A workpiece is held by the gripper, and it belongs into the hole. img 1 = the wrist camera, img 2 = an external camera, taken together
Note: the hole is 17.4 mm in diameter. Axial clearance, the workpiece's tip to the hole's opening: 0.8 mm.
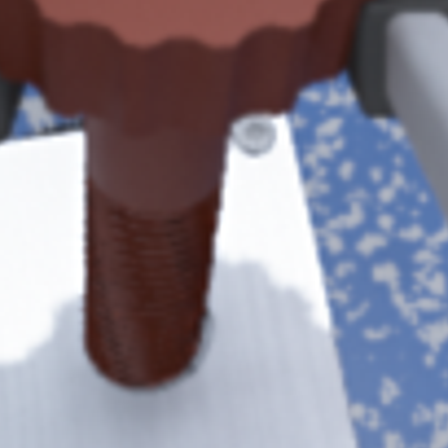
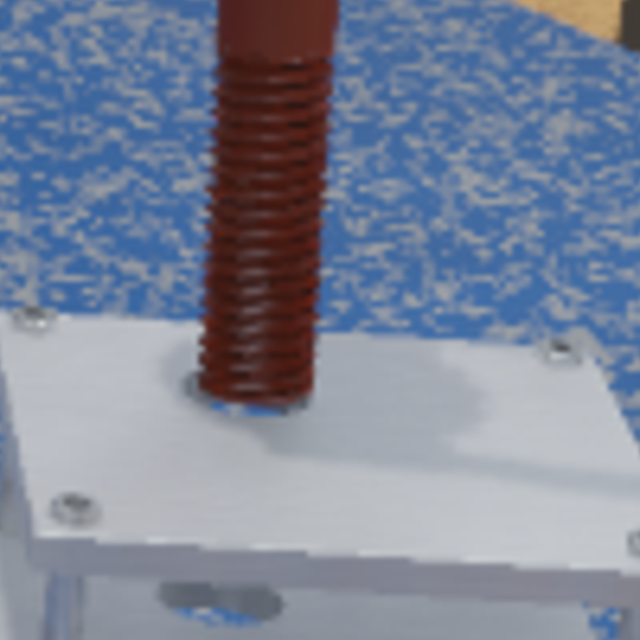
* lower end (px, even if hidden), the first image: (143, 336)
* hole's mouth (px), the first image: (148, 330)
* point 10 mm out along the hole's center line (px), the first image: (147, 301)
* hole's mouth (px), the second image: (246, 391)
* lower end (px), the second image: (255, 388)
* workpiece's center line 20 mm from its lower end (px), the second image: (263, 242)
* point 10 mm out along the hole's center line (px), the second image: (255, 320)
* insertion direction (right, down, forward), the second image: [-0.09, 0.90, 0.43]
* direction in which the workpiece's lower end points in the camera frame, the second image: [-0.03, 0.93, 0.37]
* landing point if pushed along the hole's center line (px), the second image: (254, 394)
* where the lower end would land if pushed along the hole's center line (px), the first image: (143, 338)

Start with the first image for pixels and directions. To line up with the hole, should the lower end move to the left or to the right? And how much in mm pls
0.7 mm right

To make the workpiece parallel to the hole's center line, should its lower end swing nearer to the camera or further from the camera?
further

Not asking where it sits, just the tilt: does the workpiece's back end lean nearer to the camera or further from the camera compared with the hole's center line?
further

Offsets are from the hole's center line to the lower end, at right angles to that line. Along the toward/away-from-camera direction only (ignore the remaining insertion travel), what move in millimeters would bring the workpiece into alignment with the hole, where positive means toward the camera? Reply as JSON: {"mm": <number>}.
{"mm": -1.0}

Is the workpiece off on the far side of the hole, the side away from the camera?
No

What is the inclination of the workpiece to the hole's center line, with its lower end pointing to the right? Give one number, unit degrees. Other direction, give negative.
-3

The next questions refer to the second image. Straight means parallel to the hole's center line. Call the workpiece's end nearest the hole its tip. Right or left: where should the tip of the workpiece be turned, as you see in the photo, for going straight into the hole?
left
